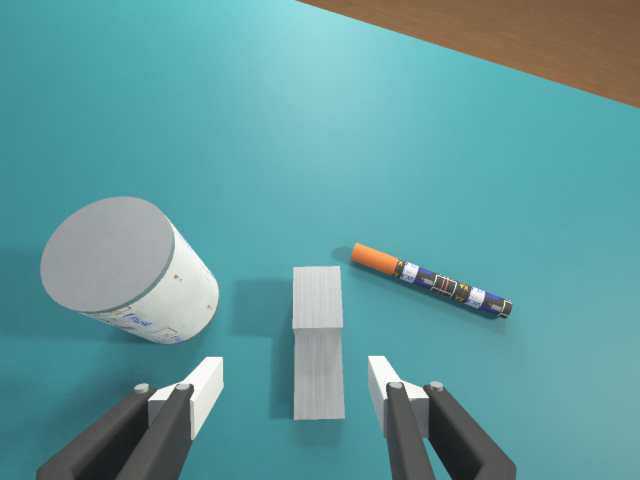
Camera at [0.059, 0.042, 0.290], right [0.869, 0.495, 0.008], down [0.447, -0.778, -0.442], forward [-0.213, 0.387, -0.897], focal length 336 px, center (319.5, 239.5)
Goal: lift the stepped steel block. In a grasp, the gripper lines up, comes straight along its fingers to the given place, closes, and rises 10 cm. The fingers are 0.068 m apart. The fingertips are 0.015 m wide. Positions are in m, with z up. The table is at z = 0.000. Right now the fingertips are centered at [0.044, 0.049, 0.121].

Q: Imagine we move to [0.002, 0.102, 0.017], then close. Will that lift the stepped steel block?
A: No
